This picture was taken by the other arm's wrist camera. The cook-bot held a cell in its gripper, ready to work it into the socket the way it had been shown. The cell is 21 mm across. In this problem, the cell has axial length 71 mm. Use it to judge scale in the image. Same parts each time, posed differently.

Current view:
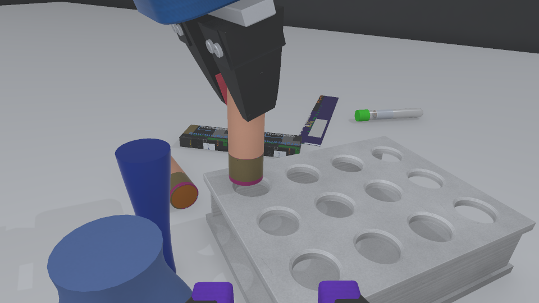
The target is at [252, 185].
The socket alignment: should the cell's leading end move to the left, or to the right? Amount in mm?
4 mm right

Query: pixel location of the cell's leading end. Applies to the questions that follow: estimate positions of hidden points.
[246, 176]

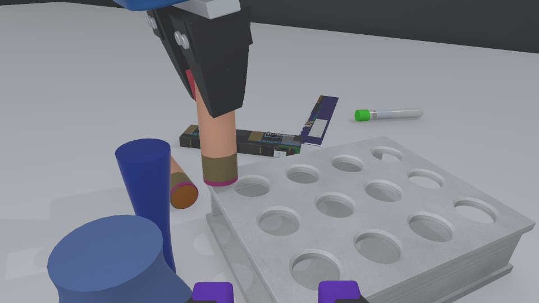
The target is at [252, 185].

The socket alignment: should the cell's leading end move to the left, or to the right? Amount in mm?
19 mm right

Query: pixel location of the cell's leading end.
[220, 179]

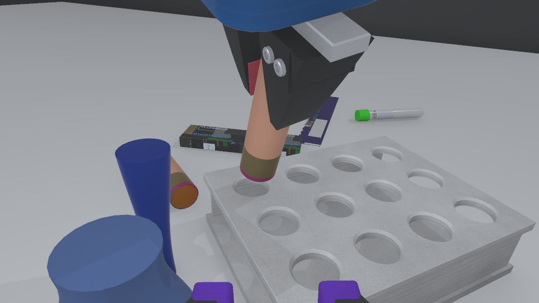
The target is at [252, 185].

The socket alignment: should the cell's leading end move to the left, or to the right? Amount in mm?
3 mm left

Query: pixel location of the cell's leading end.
[257, 168]

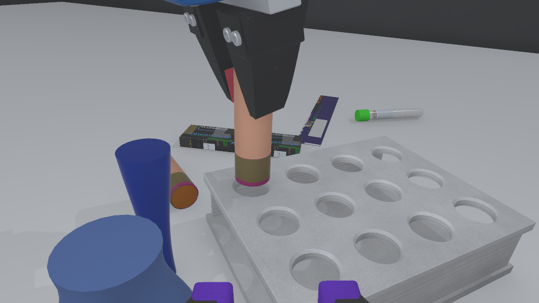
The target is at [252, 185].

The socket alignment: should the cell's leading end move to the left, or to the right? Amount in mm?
0 mm

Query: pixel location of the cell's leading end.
[252, 177]

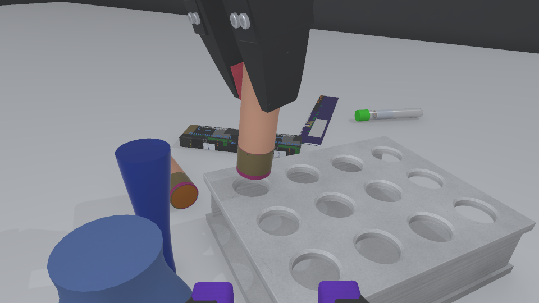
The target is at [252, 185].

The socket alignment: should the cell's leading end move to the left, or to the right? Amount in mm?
1 mm left

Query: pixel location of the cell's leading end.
[253, 169]
